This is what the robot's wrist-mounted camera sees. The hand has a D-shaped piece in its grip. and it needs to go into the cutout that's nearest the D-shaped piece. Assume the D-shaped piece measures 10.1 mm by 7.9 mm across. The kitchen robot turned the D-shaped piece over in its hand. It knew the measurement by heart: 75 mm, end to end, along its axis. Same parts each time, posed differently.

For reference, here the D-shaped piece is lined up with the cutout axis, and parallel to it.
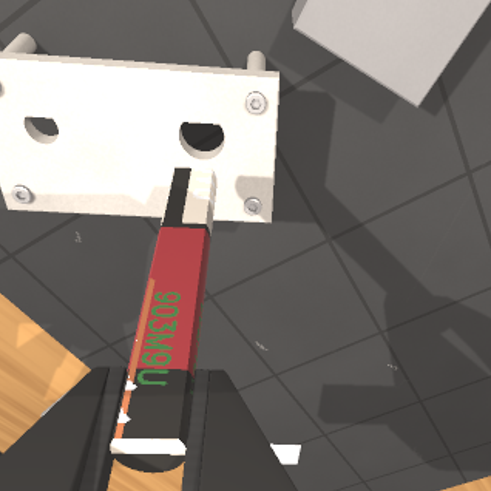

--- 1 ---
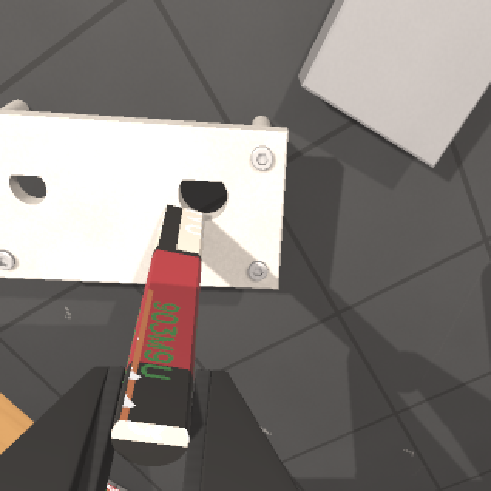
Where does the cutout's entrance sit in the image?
[203, 196]
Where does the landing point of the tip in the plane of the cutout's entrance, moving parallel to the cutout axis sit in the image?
[183, 219]
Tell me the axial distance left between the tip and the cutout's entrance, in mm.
0.4 mm

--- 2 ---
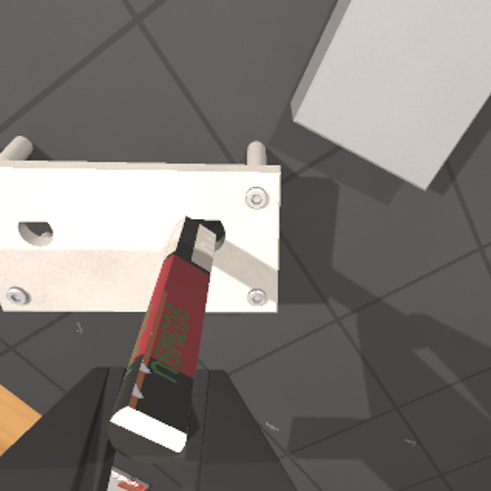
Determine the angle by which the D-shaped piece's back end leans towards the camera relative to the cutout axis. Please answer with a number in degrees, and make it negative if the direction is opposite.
7
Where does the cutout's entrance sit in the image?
[201, 233]
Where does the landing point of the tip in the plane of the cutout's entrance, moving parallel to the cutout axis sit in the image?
[195, 233]
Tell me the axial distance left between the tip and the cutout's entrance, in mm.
0.7 mm

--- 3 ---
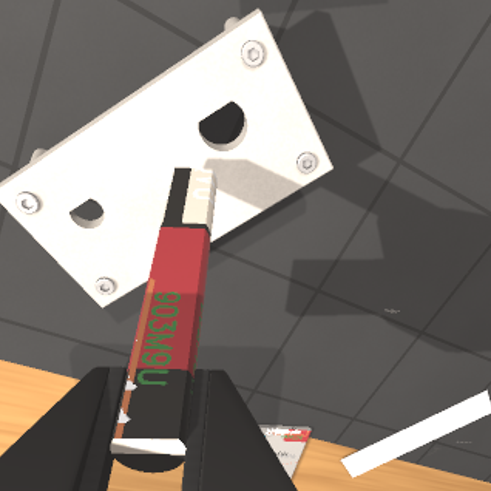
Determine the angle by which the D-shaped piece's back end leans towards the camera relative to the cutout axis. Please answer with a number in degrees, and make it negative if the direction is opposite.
-4
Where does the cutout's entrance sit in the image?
[223, 125]
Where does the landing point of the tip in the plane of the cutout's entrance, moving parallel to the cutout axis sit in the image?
[190, 163]
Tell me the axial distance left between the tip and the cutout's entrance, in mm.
10.9 mm

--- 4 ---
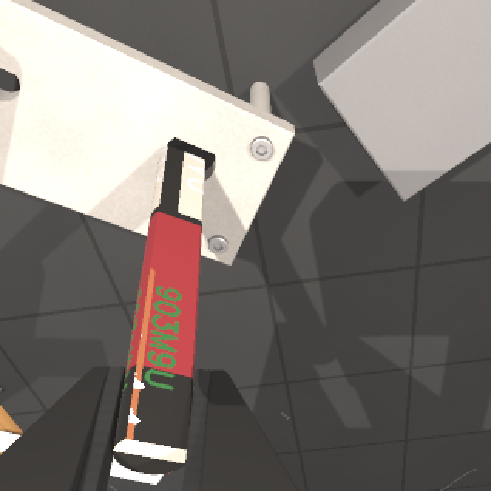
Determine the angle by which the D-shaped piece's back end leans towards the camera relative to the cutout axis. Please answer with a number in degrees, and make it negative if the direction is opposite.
-2
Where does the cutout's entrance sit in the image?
[189, 160]
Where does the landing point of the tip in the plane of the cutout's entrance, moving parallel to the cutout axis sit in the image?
[183, 159]
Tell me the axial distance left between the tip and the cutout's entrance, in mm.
1.9 mm

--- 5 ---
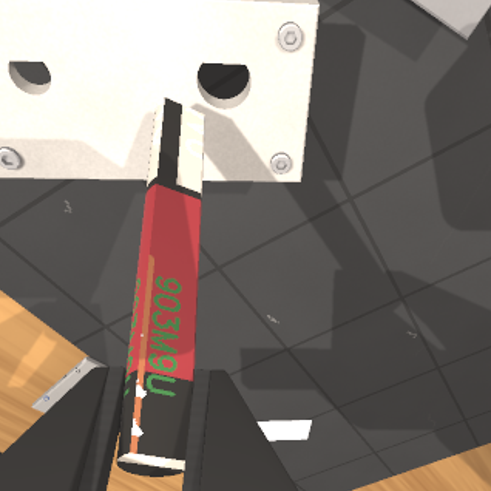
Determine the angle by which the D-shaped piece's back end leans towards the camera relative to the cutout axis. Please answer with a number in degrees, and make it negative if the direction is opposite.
-10
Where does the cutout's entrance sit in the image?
[224, 81]
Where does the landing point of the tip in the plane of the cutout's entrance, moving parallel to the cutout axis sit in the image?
[180, 95]
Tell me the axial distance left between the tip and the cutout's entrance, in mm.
9.8 mm

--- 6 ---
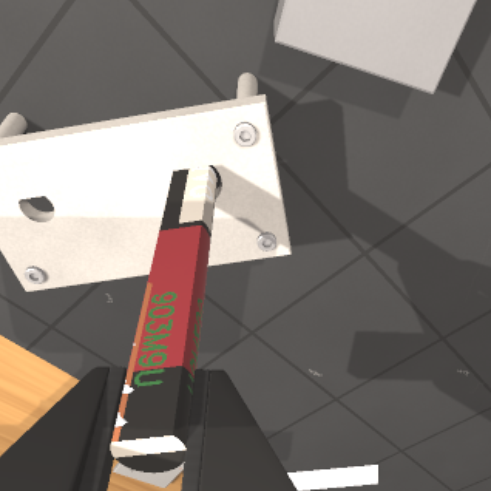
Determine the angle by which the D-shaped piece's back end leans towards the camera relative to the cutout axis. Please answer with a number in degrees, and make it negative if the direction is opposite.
0
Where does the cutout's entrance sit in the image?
[197, 182]
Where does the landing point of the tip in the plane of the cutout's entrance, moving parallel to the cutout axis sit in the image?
[195, 173]
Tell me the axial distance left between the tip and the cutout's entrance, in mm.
3.5 mm

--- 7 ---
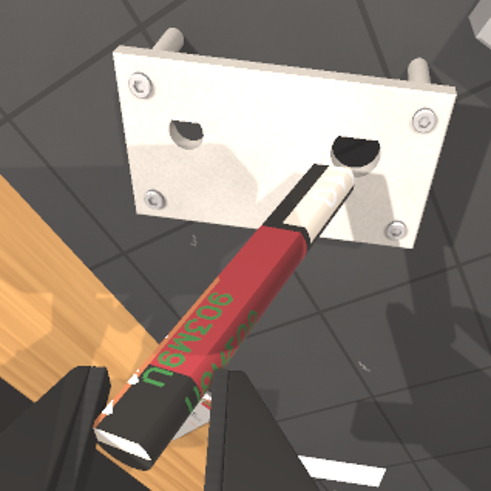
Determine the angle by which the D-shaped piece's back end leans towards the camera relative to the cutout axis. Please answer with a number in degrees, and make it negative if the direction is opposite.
-3
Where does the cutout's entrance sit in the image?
[355, 153]
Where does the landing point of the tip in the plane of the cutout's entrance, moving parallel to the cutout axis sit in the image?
[335, 150]
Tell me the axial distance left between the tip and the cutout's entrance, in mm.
12.9 mm
